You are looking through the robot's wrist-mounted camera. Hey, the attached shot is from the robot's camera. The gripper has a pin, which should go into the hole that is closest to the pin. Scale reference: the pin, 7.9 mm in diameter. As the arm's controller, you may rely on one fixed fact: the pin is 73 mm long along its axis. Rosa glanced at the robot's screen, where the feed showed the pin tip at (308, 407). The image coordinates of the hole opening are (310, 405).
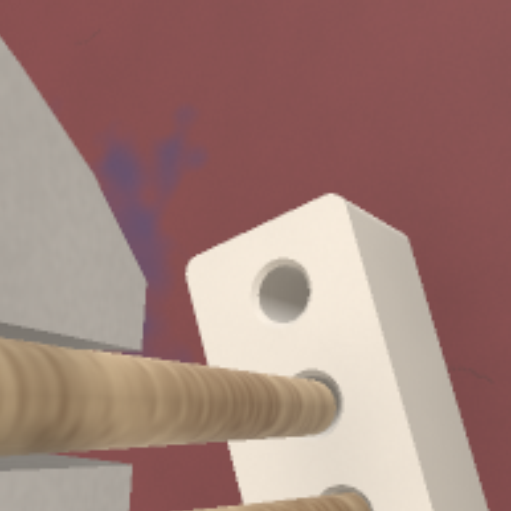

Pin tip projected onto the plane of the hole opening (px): (316, 408)
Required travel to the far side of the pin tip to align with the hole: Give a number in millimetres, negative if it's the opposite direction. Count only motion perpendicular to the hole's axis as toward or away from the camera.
1.0
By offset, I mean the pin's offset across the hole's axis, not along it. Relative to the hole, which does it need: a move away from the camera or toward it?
away
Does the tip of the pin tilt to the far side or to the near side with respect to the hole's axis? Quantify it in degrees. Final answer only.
Far side, 10°
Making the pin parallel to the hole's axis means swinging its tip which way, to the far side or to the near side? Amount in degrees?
Near side, 10°
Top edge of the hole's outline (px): (313, 375)
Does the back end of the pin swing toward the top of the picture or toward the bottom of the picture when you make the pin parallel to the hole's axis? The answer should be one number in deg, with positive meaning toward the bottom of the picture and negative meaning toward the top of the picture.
-1
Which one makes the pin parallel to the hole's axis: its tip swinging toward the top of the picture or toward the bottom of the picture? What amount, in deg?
Down, 1°
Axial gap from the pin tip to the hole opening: 2.4 mm
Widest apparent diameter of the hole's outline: 60 px
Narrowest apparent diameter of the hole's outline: 52 px
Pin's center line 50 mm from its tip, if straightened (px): (39, 385)
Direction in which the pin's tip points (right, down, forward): [0.25, -0.01, 0.97]
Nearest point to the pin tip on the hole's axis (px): (302, 404)
